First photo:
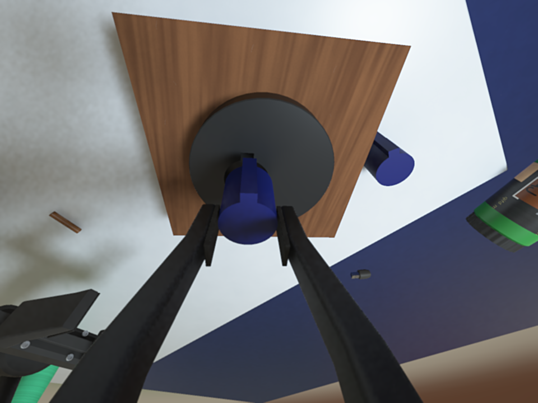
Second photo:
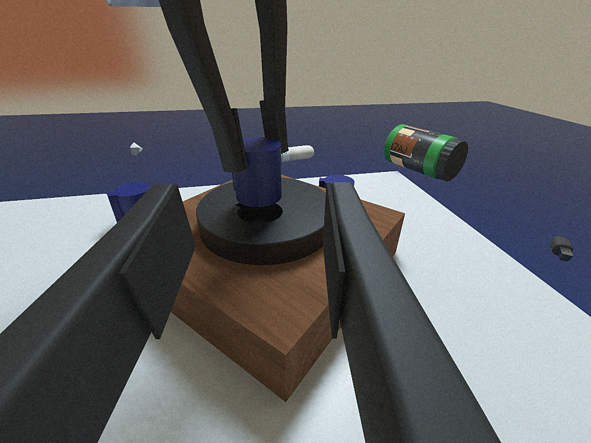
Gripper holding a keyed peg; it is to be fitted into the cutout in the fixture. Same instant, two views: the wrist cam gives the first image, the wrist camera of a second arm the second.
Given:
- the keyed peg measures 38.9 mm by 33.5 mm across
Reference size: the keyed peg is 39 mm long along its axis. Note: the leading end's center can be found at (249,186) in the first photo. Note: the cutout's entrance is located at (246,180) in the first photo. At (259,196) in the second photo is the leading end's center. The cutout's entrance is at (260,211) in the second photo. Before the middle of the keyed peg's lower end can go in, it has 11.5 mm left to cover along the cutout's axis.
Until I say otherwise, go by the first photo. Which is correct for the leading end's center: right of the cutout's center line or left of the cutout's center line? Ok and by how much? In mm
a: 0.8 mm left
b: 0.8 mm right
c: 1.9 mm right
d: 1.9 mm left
c
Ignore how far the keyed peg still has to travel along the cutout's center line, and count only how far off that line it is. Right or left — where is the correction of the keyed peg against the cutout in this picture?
Left
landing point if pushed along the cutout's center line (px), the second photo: (259,209)
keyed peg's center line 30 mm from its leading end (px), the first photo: (248,214)
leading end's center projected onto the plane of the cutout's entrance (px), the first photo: (249,178)
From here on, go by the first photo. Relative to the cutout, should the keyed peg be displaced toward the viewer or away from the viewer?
Away from the viewer
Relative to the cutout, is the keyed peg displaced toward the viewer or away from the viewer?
Toward the viewer
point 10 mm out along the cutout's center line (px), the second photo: (259,199)
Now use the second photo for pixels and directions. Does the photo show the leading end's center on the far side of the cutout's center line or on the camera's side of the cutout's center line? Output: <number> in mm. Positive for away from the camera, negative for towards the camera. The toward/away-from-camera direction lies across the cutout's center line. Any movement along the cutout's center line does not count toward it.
2.8
